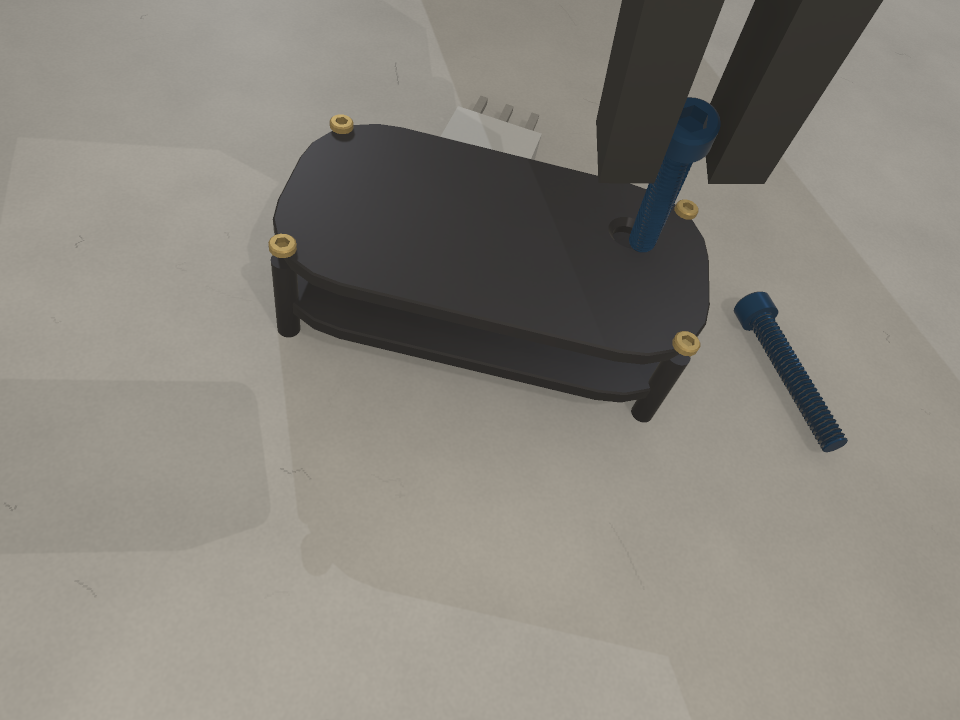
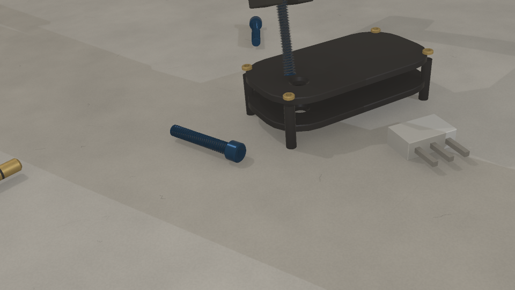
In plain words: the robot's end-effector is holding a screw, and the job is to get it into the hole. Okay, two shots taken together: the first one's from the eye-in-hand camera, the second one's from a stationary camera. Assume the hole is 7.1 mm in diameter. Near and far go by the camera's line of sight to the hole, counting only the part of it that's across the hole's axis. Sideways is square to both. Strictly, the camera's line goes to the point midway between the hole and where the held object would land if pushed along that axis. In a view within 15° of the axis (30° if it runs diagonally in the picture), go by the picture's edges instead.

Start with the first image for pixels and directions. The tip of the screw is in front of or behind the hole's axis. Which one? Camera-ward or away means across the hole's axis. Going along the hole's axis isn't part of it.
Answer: in front

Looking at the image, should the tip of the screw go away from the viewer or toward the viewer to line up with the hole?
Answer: away

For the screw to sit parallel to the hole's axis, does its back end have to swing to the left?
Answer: no

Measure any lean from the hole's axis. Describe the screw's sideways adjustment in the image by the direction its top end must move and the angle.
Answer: Right, 2°

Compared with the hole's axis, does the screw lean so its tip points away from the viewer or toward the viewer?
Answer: away
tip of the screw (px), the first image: (642, 241)
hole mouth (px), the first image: (629, 232)
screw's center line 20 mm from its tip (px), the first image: (662, 191)
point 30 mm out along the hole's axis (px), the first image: (681, 118)
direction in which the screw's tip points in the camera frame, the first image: [0.02, 0.31, 0.95]
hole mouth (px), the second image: (299, 81)
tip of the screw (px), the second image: (290, 75)
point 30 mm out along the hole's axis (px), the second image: (296, 19)
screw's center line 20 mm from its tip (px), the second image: (285, 32)
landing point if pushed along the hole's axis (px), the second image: (290, 79)
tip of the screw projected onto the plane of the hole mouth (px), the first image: (638, 248)
